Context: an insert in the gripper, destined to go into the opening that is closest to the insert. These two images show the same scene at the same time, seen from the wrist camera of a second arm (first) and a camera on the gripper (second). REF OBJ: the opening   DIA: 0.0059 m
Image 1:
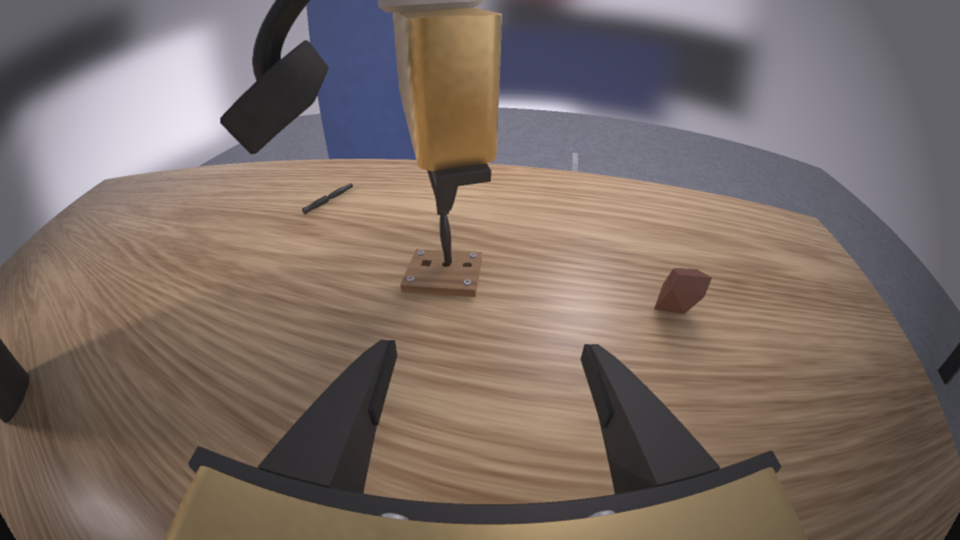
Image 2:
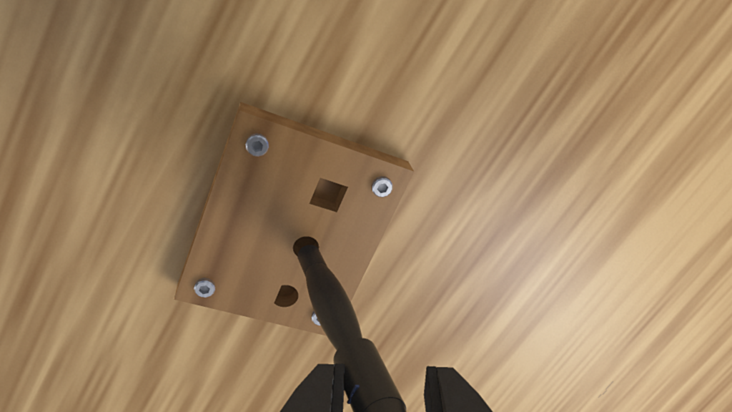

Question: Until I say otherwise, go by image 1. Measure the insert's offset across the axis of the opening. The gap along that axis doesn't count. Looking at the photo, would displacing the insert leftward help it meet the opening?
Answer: Yes
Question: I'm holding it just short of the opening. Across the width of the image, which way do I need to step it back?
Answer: To the left.
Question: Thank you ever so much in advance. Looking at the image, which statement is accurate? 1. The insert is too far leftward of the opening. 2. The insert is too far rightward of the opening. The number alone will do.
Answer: 2
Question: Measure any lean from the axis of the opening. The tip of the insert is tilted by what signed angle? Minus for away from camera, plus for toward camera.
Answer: +9.6°
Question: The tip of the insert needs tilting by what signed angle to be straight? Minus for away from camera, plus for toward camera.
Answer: -9.6°
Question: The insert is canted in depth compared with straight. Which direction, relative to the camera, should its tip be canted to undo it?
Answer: Away from the camera
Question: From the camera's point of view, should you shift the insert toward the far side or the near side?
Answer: The near side
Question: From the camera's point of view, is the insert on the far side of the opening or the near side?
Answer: The far side
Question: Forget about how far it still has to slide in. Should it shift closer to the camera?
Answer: Yes
